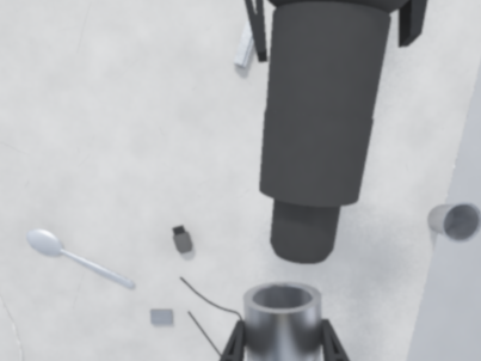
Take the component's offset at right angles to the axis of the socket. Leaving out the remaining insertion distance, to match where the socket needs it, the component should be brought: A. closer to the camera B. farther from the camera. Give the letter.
B

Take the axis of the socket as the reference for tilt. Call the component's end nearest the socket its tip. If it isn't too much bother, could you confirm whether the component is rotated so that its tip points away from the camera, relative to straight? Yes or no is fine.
Yes

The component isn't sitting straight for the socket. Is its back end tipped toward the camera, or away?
Toward

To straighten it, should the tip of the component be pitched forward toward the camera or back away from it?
The tip should be pitched forward toward the camera.

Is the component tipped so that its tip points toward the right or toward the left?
Its tip points toward the left.

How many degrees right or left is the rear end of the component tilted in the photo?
7° right.

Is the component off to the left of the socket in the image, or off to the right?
It's off to the right.

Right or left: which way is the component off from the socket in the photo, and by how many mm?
Right, 8 mm
